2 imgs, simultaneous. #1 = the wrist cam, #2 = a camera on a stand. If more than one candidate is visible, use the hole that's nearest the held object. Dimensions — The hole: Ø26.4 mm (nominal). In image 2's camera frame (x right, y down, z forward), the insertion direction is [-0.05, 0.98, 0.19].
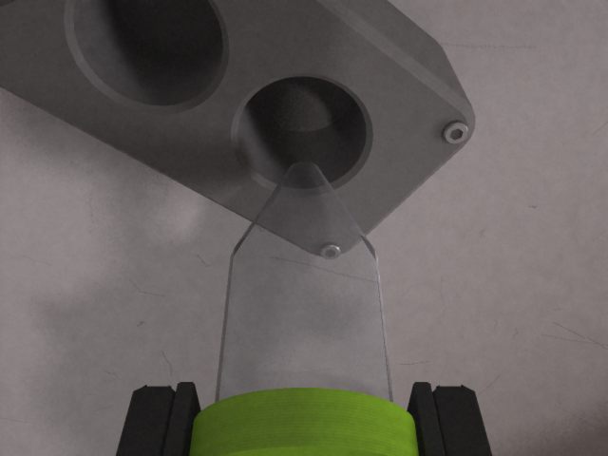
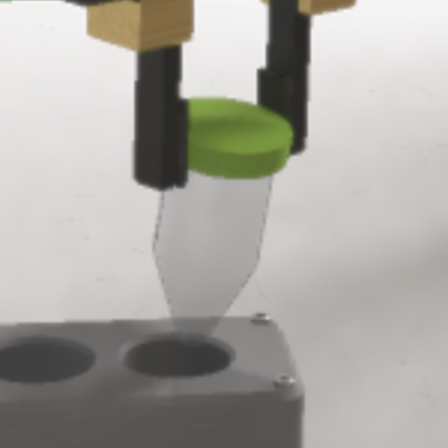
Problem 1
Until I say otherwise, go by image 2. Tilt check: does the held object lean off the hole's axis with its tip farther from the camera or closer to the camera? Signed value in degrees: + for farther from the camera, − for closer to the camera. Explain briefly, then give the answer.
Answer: If it were straight, the held object would be seen about 68° from end-on
It's seen about 61° from end-on
Its rear end leans 68 - 61 = 7° closer to the camera, so its tip points farther from the camera
Answer: 7

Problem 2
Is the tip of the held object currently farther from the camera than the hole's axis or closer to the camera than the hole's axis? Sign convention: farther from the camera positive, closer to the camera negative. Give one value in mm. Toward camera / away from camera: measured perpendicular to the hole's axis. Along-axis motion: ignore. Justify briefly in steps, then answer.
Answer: Image 2: tip at (191, 339), hole at (177, 354)
Image 1: tip at (304, 172), hole at (302, 140)
Let g be the gap along the axis, d the offset away from image 2's camera, and s the offset to the right in image 2
s ≈ 3.3 mm
In image 2 it looks 3.6 mm out along the axis: 0.92 g + 0.38 d = 3.6
In image 1 it looks 6.5 mm out along the axis: 0.52 g - 0.63 d + 0.58 s = 6.5
Solving: g = 5.2 mm, d = -3.0 mm
Answer: -3.0

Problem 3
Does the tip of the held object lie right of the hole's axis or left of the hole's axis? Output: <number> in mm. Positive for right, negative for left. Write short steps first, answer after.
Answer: Tip at (191, 339), hole at (177, 354)
Gap along the axis ≈ 5.1 mm
Pushed straight in, it lands at (190, 359)
Its miss has a component of 13.7 px right
Scale that way ≈ 4.11 px/mm
Offset = 13.7 / 4.11 = 3.3 mm
Answer: 3.3

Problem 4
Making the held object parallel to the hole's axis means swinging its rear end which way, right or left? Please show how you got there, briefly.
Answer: Tip at (191, 339)
50 mm back along its center line: (222, 154)
If it were straight, that would be at (197, 142)
The difference has a component of 25.3 px right
At about 4.22 px/mm, that's 25.3 / 4.22 = 6.0 mm
Its rear end leans asin(6.0 / 50) = 7° that way, so its tip points left
Answer: left
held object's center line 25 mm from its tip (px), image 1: (304, 276)
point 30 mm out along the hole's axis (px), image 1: (301, 238)
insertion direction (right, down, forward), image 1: [0.00, -0.65, 0.76]
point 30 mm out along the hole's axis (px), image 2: (180, 238)
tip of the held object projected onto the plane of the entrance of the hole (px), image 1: (304, 158)

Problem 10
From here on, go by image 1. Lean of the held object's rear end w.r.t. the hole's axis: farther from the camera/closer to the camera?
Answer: farther

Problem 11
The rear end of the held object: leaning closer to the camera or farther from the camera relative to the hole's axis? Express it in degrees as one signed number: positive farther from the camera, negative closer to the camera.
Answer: 10
